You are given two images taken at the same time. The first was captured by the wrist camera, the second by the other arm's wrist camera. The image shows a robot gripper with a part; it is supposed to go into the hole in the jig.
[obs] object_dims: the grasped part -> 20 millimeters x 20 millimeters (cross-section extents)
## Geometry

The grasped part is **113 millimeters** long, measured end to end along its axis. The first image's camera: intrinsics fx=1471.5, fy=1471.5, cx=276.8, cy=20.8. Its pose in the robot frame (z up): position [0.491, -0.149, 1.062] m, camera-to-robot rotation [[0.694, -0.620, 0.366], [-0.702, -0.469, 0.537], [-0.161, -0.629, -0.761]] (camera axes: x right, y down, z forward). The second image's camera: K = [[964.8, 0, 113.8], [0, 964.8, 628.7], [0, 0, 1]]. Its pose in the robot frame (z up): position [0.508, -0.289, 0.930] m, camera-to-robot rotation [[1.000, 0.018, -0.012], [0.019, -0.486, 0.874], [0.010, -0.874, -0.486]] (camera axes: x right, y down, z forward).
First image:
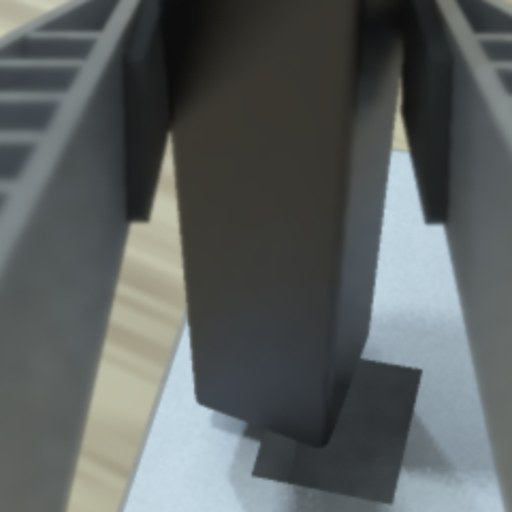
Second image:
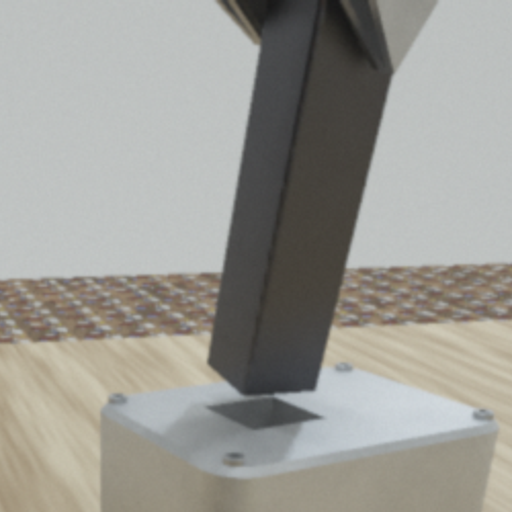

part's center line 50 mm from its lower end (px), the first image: (287,177)

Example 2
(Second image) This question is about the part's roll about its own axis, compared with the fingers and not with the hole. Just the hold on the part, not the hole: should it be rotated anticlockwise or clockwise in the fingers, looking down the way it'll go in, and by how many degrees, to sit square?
Anticlockwise, 20°
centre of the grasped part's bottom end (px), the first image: (283,363)
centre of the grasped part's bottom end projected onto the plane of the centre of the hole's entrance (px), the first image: (289,381)
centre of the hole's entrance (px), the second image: (263,412)
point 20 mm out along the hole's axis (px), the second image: (271,323)
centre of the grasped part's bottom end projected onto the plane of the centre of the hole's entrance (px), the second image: (258,400)
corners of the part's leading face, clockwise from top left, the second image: (204,362), (275,357), (318,391), (243,397)
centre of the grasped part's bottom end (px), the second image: (260,376)

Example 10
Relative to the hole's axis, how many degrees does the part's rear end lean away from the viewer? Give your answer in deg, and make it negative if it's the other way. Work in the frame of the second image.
-7

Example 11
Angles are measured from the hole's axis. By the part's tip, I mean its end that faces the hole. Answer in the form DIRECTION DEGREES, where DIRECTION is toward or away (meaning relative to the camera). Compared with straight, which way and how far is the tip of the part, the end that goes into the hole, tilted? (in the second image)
away 7

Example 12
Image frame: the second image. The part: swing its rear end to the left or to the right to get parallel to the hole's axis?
left

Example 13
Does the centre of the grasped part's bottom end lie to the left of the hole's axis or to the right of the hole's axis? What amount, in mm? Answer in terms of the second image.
left, 1.4 mm
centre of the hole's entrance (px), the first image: (338,422)

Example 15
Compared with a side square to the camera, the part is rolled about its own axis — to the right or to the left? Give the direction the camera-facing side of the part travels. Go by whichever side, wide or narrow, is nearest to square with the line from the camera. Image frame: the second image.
right

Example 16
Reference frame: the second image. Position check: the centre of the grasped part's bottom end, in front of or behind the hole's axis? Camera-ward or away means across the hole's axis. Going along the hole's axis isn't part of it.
behind
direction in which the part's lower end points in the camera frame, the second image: [-0.10, 0.79, 0.60]
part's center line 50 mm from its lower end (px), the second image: (308,145)

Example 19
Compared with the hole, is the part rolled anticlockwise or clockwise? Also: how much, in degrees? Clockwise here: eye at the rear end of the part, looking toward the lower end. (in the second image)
clockwise, 6°

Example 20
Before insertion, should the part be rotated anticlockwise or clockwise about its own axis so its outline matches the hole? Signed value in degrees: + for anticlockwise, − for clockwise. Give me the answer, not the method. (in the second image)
6
